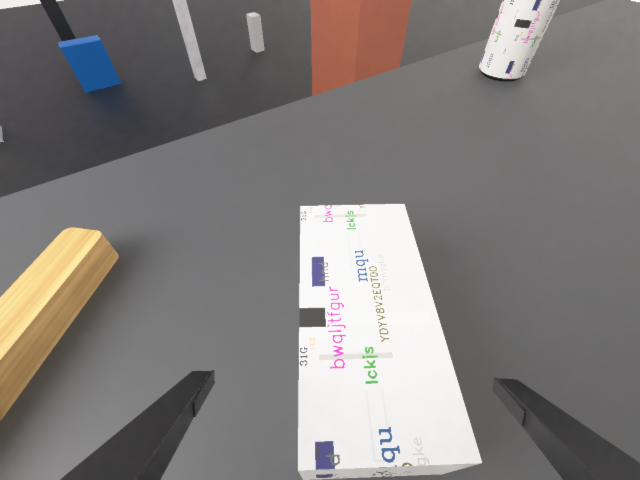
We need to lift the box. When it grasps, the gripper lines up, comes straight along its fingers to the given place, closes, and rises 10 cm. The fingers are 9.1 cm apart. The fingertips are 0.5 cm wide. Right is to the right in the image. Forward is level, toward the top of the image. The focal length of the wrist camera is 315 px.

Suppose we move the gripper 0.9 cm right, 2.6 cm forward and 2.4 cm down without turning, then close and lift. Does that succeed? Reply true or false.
true
